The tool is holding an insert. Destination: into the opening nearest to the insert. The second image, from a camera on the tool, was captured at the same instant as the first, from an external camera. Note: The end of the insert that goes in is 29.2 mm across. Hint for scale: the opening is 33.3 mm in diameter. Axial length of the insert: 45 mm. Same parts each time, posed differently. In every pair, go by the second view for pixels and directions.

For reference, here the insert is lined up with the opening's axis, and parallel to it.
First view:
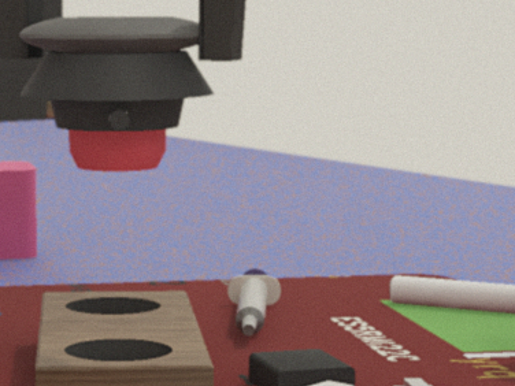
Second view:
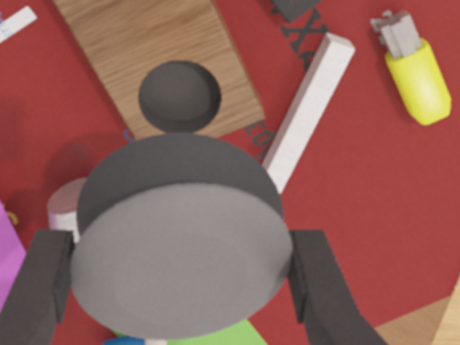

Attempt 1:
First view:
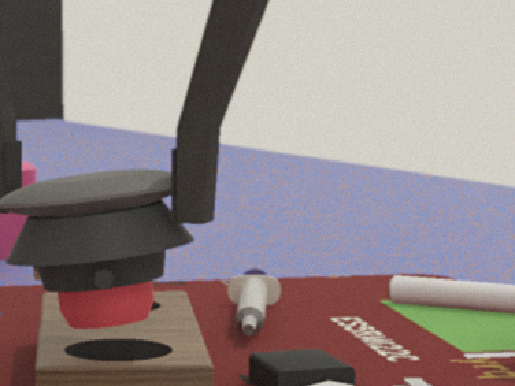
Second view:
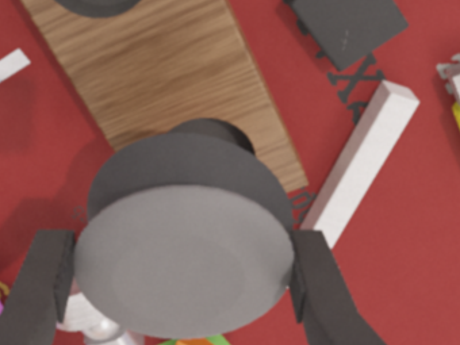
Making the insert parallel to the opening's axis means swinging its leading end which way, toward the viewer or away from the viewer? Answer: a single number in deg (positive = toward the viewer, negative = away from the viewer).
0.0
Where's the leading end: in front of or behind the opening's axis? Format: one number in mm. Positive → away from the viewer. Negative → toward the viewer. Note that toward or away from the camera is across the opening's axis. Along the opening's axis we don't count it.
-0.3
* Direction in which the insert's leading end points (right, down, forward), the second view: [0.12, -0.46, 0.88]

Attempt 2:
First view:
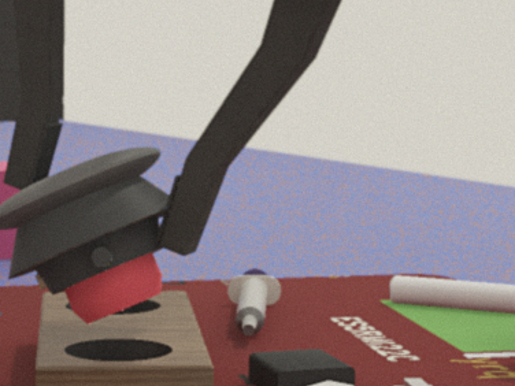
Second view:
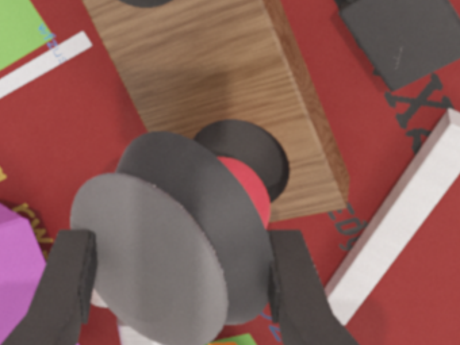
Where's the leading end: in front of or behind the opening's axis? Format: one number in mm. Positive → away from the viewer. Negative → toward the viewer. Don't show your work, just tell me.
1.1
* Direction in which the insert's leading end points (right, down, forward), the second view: [0.68, -0.32, 0.66]

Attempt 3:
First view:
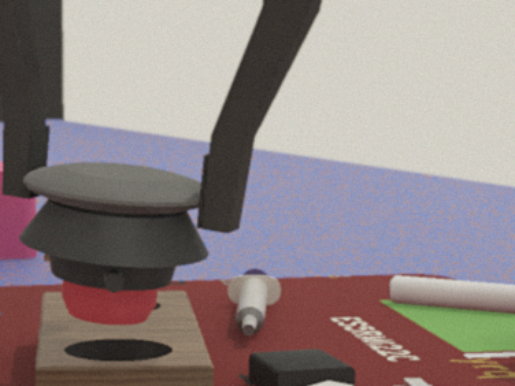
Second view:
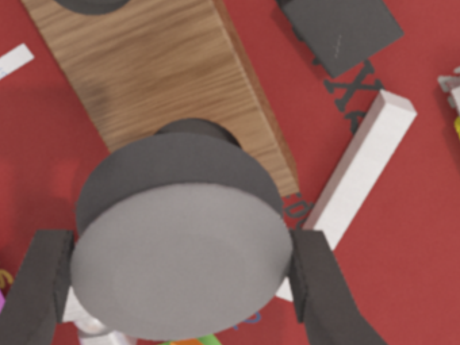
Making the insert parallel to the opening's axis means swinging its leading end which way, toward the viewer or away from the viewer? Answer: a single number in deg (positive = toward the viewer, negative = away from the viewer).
0.0
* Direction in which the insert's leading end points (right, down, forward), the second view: [0.00, -0.45, 0.89]
